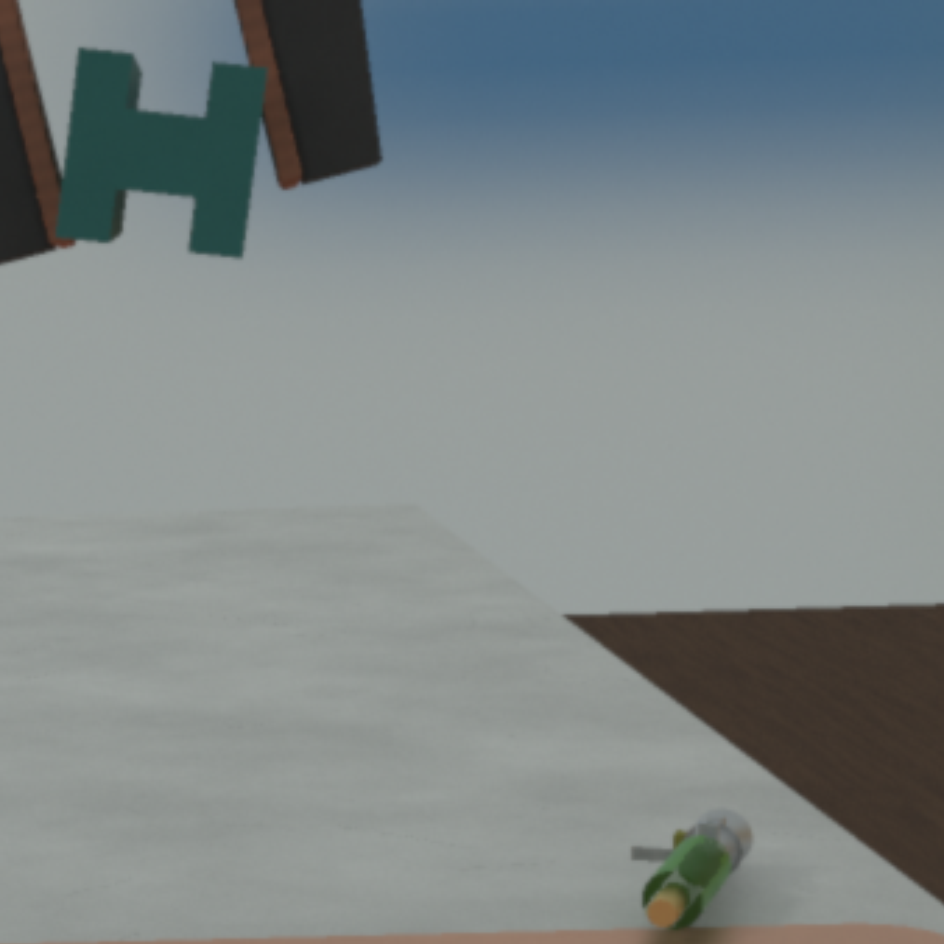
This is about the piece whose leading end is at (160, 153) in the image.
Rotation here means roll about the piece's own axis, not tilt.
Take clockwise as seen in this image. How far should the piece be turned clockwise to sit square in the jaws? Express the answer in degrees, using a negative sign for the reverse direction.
-21
